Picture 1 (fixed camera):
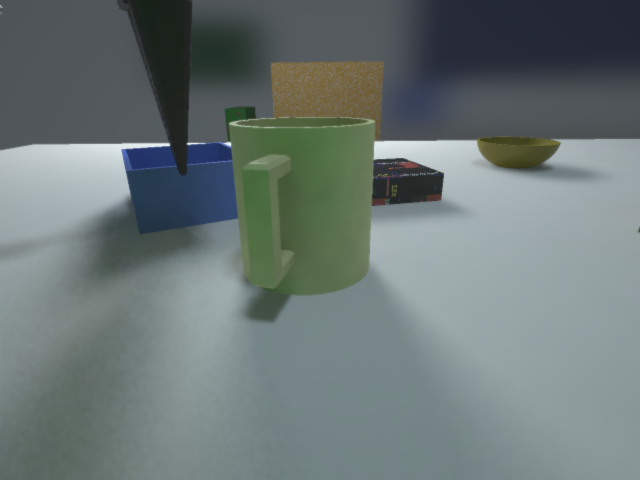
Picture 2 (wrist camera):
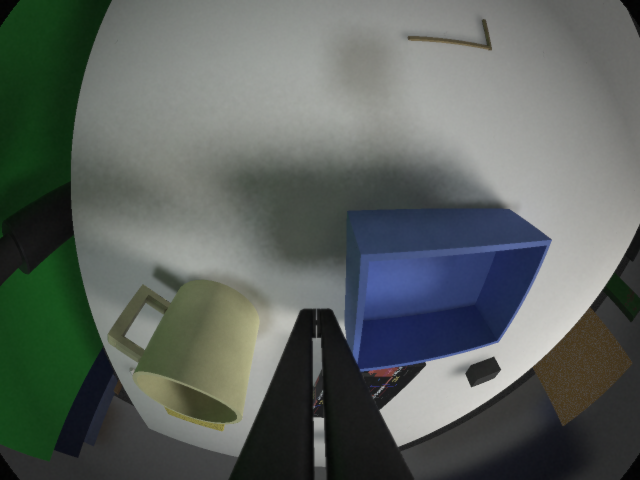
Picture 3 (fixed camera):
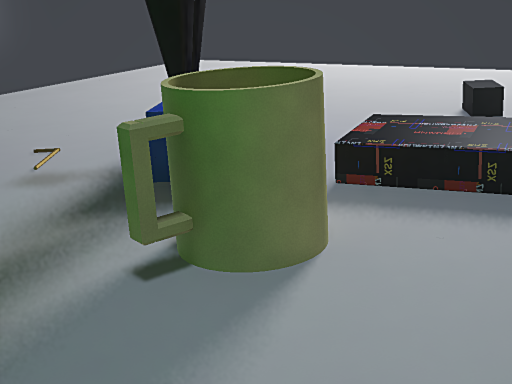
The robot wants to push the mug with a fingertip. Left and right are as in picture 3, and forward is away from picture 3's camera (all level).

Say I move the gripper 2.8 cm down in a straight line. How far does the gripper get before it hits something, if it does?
All the way
